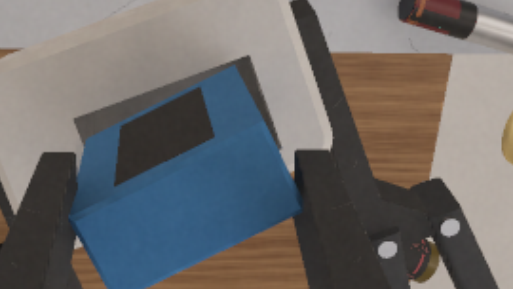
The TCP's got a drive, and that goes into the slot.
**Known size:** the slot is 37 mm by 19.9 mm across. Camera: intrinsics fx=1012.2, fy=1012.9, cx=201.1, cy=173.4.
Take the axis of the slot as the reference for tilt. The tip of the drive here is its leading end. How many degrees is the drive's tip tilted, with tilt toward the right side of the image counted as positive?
-2°
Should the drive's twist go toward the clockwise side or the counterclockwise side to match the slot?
clockwise
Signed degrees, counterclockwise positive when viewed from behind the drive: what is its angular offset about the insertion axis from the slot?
+7
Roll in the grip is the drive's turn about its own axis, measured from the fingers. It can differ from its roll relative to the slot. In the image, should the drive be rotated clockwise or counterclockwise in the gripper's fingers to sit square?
clockwise
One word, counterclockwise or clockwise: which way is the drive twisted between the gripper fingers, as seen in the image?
counterclockwise
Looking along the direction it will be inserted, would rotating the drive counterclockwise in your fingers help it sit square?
No
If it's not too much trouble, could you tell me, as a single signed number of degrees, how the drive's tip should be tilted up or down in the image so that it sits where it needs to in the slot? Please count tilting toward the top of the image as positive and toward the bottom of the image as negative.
-3°
